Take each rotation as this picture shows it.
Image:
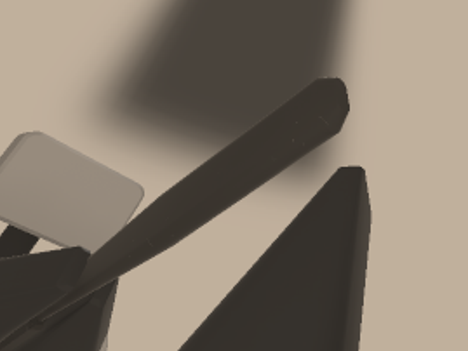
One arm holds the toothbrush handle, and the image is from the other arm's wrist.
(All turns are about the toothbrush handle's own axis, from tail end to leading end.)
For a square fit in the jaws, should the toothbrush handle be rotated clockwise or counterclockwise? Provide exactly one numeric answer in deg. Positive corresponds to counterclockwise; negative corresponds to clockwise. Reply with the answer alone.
-18
